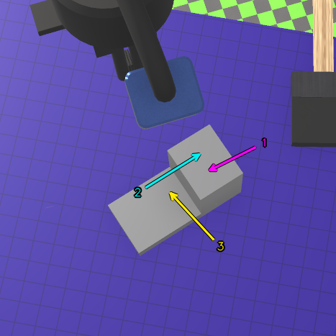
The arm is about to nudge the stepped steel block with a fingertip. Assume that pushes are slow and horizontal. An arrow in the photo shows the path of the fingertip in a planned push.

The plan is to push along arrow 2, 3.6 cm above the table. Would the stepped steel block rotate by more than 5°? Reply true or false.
true
